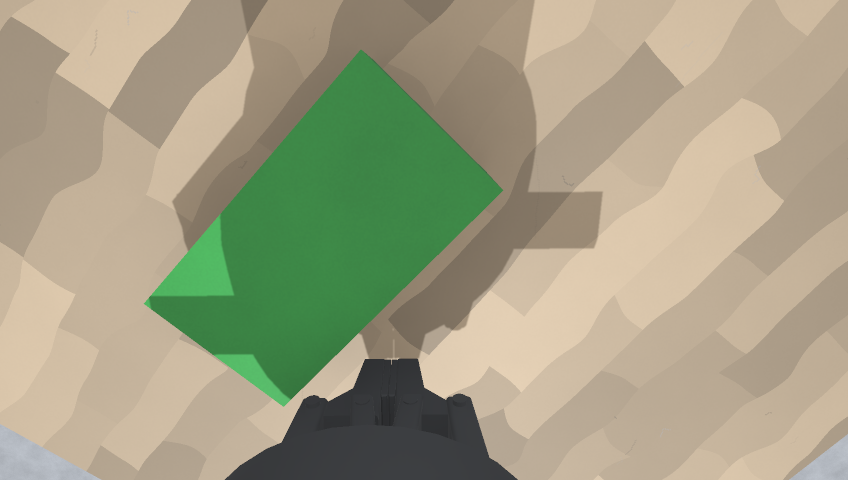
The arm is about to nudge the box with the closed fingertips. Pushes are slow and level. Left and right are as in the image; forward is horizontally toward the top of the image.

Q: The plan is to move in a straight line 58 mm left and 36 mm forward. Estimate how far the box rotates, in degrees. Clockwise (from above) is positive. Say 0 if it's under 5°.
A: 43

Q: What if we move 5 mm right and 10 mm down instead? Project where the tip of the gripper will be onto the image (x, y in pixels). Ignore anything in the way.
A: (405, 363)
